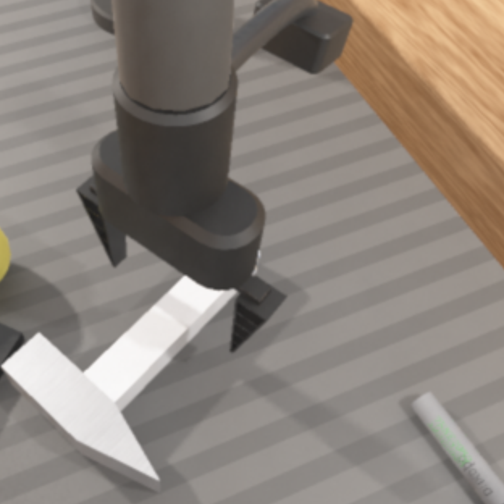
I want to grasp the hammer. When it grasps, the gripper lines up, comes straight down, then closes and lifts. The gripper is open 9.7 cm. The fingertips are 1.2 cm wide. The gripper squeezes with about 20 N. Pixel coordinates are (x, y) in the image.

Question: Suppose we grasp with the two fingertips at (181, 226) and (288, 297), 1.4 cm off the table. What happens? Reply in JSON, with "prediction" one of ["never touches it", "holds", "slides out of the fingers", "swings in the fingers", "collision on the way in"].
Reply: {"prediction": "swings in the fingers"}
